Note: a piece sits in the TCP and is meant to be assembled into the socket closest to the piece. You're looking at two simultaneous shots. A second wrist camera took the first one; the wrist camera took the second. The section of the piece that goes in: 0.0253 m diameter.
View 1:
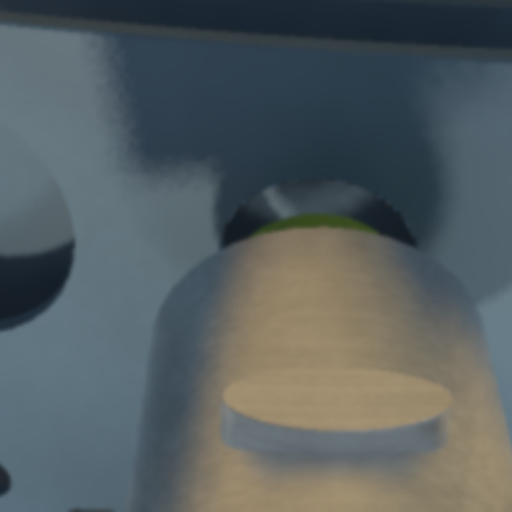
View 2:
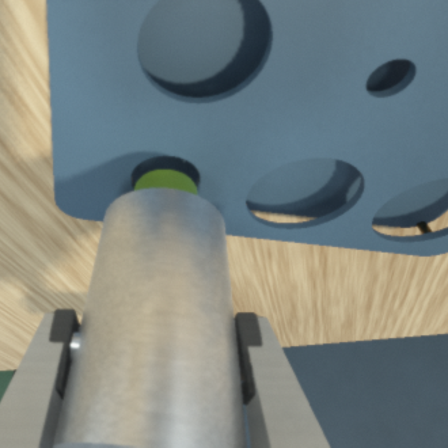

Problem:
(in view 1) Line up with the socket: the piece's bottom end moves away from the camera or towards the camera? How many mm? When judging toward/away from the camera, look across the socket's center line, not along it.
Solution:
0.0 mm
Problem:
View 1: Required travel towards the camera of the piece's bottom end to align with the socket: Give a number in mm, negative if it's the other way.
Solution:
0.0
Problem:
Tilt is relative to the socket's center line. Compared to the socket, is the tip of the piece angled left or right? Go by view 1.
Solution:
Left.
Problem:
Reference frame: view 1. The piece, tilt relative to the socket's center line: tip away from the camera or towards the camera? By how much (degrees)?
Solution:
away, 0.8 deg
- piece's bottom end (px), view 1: (315, 279)
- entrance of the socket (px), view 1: (318, 260)
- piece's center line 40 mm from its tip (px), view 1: (323, 487)
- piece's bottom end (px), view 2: (166, 189)
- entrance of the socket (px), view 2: (165, 180)
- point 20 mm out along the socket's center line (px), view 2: (166, 222)
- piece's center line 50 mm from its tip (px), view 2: (157, 325)
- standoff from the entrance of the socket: 4.7 mm
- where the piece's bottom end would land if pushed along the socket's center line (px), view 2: (165, 180)
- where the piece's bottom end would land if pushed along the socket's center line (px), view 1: (317, 260)
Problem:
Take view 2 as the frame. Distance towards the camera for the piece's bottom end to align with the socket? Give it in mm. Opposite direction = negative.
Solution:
0.0
